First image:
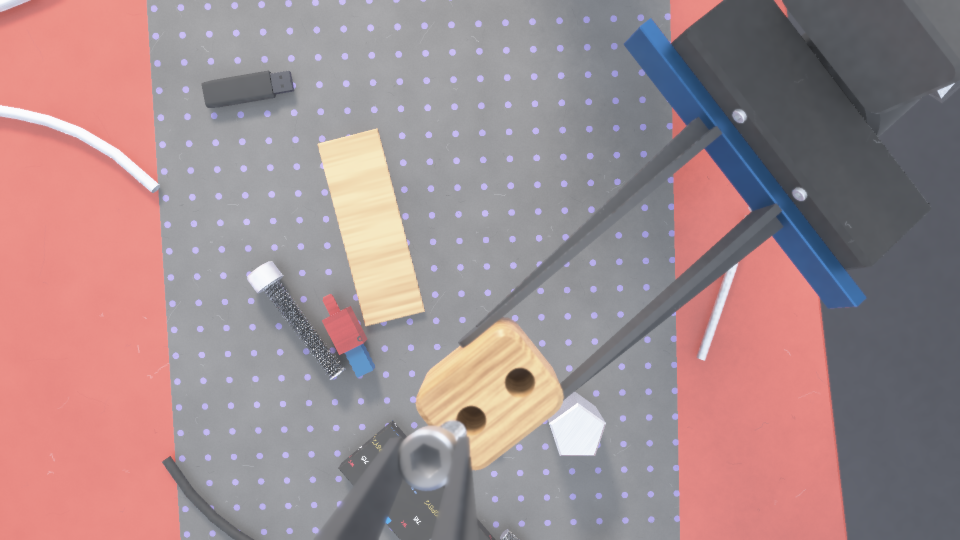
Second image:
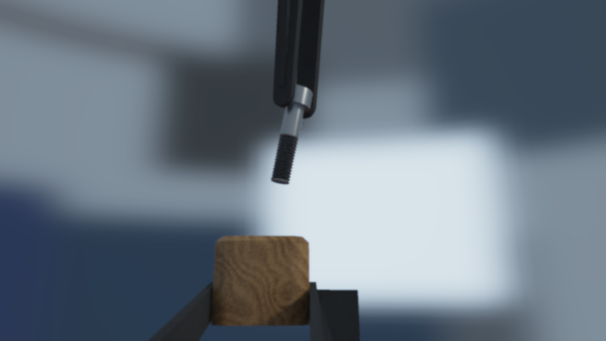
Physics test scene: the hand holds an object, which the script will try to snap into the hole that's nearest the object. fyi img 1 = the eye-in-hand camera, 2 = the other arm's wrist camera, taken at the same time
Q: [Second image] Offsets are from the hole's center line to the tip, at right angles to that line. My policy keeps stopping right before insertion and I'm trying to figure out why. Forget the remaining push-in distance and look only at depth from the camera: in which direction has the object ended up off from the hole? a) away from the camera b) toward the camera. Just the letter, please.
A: a
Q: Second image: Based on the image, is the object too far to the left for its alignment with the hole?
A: No
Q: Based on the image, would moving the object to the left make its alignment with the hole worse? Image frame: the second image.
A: No
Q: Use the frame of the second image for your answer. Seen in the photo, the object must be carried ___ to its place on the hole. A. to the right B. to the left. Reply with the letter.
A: B
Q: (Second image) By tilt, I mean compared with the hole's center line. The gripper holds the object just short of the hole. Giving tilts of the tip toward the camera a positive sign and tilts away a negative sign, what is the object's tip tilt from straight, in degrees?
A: -4°
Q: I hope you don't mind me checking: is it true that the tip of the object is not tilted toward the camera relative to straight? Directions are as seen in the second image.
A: Yes
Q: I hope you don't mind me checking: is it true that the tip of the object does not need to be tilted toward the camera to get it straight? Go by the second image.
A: No
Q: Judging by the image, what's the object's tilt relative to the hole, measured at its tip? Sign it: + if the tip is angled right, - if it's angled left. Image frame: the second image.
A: -10°
